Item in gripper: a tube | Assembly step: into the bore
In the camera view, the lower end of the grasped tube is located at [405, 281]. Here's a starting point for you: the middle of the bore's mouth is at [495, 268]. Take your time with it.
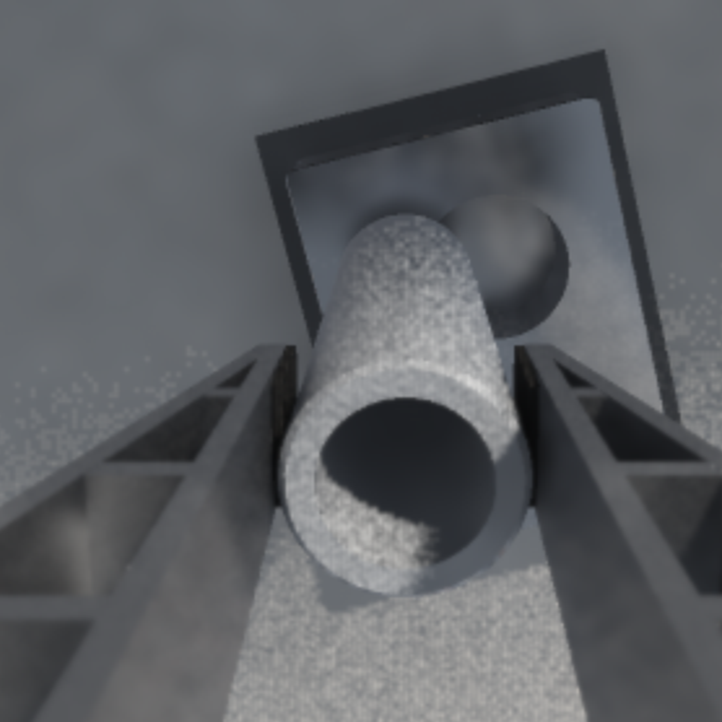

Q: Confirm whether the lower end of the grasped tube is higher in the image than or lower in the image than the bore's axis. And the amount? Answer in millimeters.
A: 0.7 mm lower
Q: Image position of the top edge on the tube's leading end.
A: [405, 214]
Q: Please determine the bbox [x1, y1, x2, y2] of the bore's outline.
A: [422, 195, 569, 338]
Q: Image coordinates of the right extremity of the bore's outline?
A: [569, 268]
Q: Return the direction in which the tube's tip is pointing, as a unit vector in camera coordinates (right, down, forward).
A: [0.00, -0.18, 0.98]
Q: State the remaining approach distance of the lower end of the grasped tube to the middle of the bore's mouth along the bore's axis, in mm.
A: Hard to tell from nearly end-on: probably 0 to 19 mm. A side view would help.
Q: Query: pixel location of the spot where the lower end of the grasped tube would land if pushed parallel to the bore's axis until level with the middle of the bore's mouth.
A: [405, 270]
